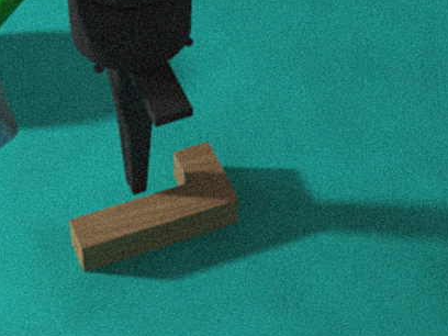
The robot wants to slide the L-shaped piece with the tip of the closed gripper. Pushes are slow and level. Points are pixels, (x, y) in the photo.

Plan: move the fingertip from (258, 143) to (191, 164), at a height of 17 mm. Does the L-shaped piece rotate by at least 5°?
Yes.
